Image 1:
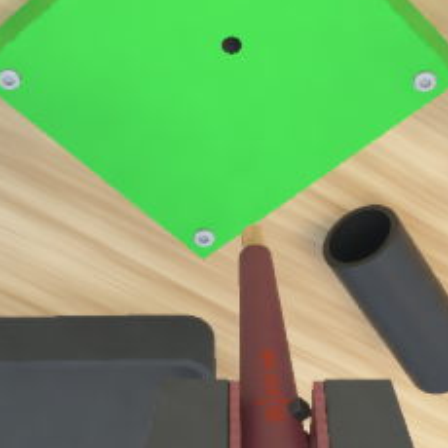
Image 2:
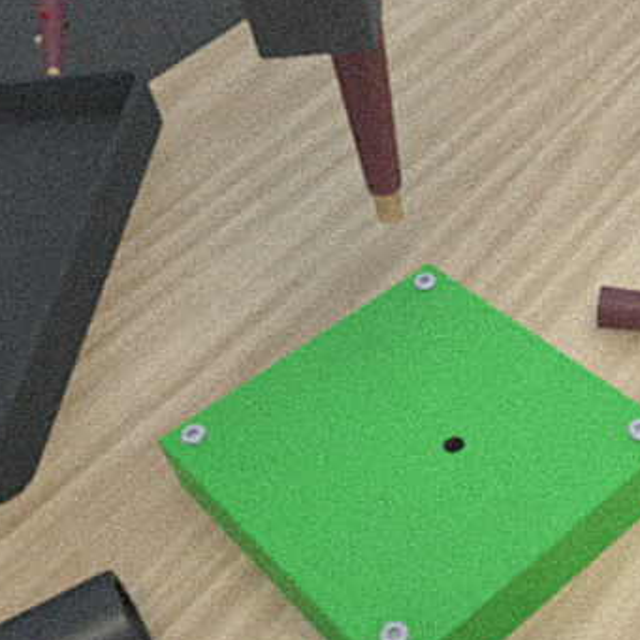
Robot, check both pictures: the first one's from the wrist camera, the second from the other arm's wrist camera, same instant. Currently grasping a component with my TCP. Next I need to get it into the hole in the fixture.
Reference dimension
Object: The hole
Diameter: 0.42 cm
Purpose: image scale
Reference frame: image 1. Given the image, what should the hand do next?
Swing the component's back end 3 degrees to the left and 2 degrees further from the camera, pivoting on its tip. Move the component 3.4 mm to the left and 1.2 mm nearer to the camera. Then slide it straight in.
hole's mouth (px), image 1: x=231, y=45
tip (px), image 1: x=253, y=233
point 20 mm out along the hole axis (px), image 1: x=231, y=100
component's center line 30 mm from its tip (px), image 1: x=266, y=378
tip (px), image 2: x=390, y=216
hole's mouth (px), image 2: x=453, y=444
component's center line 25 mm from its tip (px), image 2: x=360, y=60
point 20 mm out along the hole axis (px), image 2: x=437, y=370
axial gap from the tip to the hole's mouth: 55.6 mm
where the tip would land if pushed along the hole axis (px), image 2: x=447, y=459
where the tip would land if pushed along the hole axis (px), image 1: x=248, y=50
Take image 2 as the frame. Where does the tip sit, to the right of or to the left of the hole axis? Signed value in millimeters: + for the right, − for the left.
-1.8
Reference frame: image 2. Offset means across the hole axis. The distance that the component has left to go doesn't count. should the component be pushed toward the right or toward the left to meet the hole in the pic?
toward the right
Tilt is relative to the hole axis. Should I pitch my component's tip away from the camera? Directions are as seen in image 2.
No.
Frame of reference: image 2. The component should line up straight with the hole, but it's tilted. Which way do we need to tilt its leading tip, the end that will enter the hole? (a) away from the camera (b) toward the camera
b
